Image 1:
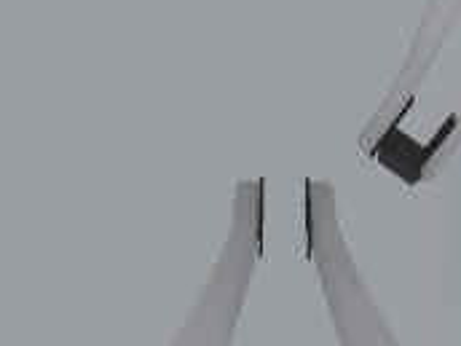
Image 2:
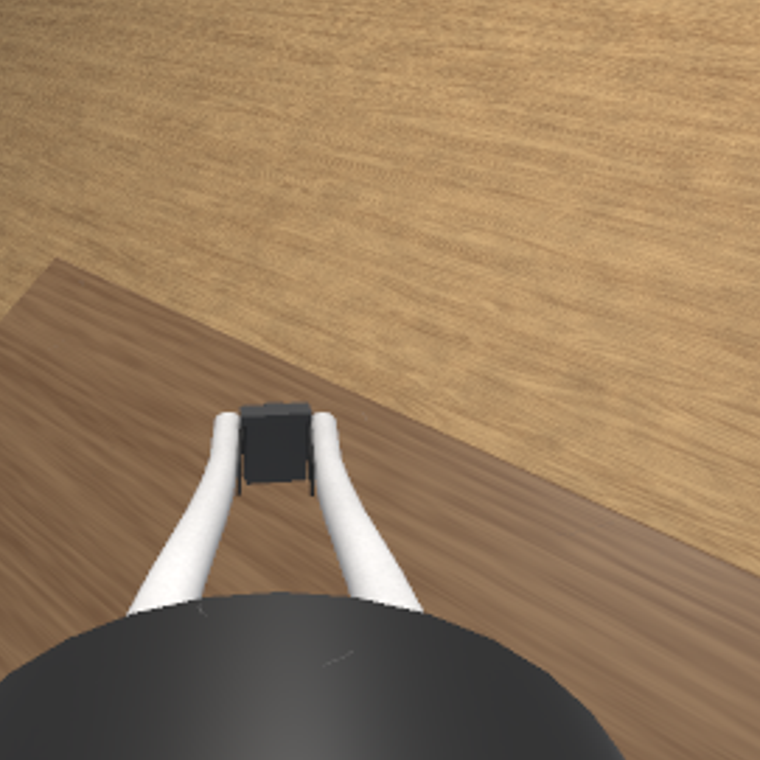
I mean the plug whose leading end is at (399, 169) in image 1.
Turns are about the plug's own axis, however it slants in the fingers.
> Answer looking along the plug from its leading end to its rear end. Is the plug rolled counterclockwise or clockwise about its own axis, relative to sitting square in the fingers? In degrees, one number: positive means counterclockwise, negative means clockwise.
-8
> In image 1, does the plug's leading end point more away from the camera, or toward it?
Toward
